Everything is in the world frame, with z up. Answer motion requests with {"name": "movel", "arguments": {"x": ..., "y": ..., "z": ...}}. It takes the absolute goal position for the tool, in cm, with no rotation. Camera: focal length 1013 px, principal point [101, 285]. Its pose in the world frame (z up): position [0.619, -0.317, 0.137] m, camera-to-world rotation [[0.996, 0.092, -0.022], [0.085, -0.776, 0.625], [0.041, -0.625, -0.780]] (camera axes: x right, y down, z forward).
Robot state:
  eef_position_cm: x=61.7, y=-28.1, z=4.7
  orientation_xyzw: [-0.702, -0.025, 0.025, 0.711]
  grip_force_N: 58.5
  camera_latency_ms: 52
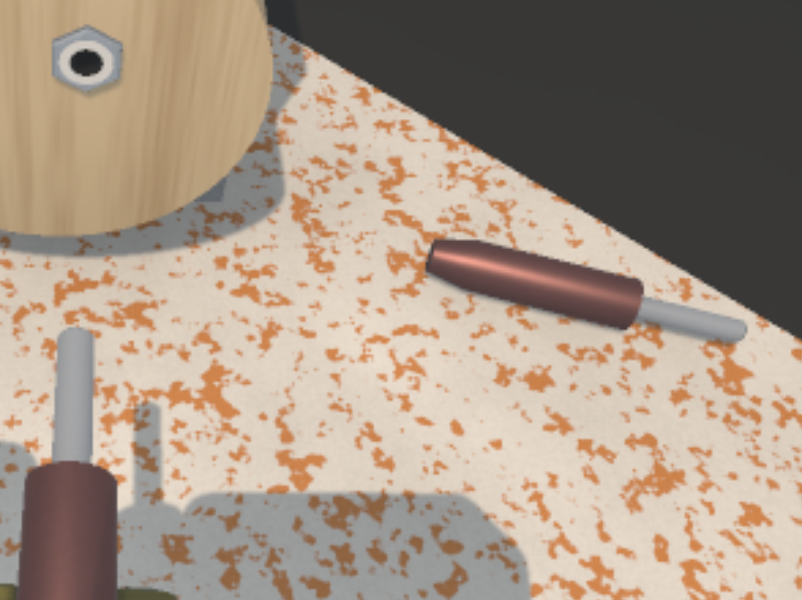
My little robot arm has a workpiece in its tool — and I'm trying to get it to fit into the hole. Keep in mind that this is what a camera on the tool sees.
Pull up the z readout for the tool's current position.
4.7
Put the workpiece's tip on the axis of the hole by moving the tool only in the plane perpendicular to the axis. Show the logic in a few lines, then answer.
Now at x=61.7, y=-28.1, z=4.7
Move by x=0.0, y=0.0, z=0.1
x: 61.7 + 0.0 = 61.7
y: -28.1 + 0.0 = -28.1
z: 4.7 + 0.1 = 4.8
=> {"name": "movel", "arguments": {"x": 61.7, "y": -28.1, "z": 4.8}}
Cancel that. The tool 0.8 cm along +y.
{"name": "movel", "arguments": {"x": 61.7, "y": -27.3, "z": 4.7}}
